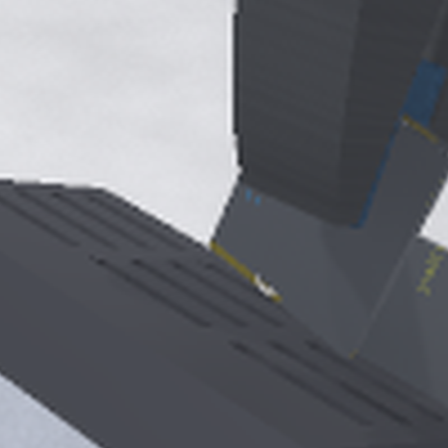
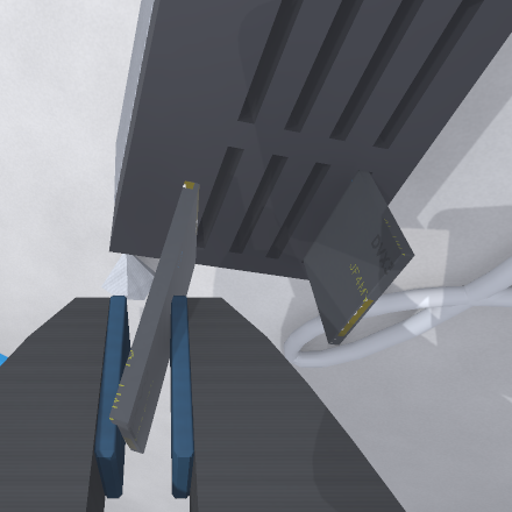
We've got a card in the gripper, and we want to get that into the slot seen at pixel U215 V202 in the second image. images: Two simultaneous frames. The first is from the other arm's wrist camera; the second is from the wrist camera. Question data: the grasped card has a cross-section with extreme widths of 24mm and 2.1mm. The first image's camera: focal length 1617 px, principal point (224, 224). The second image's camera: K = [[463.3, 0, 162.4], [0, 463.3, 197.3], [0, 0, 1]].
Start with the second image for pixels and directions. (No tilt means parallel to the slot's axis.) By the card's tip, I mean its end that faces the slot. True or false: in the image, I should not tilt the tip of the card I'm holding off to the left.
False

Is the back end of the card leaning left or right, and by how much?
Left, 17.6°

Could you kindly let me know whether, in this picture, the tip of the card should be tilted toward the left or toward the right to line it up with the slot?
The tip should be tilted toward the left.

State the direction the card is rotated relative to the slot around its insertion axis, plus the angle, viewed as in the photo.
counterclockwise, 12.1°

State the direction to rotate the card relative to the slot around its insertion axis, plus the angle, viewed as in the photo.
clockwise, 12.1°

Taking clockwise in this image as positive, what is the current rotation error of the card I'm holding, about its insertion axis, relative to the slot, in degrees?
-12.1°

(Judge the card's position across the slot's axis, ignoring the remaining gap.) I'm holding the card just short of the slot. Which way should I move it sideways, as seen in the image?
Right.

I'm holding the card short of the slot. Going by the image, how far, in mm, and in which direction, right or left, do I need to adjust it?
5 mm, right

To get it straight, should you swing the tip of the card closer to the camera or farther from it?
farther

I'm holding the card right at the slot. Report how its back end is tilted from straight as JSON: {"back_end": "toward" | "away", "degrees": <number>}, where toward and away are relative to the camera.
{"back_end": "away", "degrees": 12.3}

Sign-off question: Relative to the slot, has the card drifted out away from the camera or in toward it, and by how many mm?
In toward the camera, 5 mm
